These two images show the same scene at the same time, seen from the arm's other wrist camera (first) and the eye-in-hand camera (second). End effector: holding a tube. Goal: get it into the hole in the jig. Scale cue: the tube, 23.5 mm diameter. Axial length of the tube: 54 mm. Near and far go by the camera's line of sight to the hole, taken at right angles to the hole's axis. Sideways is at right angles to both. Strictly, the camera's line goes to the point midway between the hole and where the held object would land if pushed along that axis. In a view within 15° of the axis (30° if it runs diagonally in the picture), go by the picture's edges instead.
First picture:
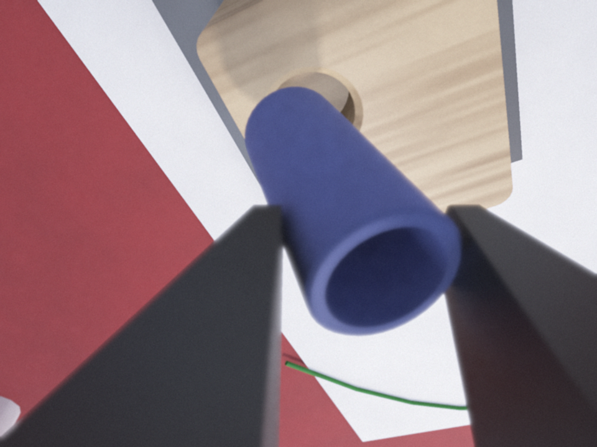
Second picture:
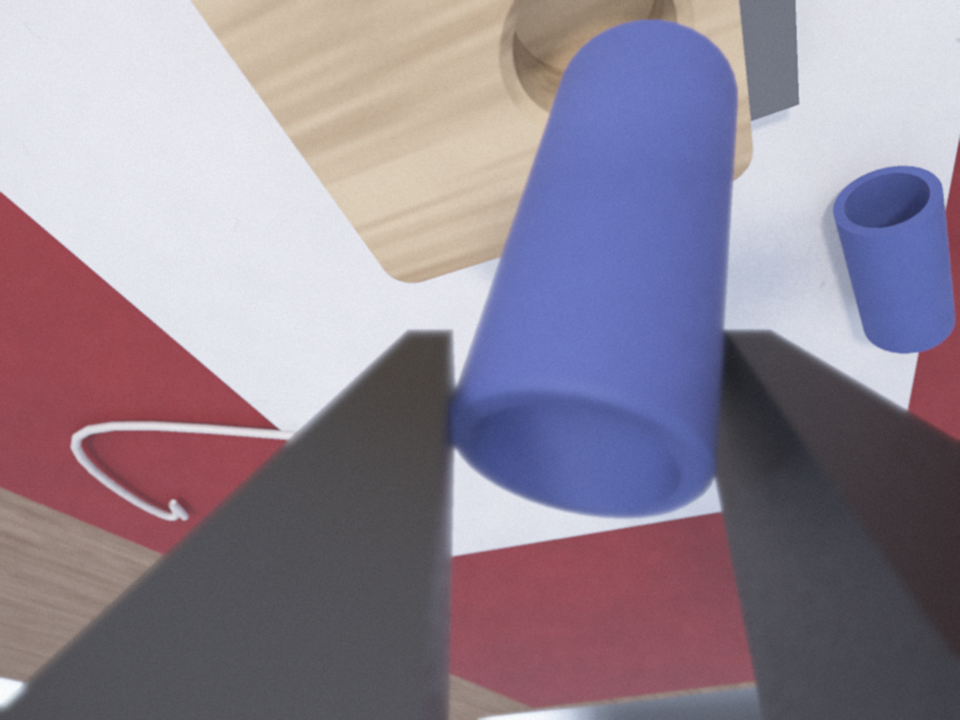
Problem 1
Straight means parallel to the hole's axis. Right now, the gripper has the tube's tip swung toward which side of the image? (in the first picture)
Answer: Left
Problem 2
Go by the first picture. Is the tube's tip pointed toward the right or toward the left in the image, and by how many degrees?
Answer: Toward the left, 15°
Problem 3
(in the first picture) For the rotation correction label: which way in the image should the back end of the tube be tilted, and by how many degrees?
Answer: Left, 15°
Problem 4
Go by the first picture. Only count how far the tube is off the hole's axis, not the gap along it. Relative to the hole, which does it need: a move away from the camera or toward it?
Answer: away
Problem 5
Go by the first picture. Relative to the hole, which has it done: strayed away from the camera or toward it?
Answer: toward
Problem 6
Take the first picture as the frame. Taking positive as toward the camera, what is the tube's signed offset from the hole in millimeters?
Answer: +1.8 mm
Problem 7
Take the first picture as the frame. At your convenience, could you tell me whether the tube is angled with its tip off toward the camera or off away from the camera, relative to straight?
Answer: Away
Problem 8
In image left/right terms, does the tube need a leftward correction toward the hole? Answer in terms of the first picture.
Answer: No
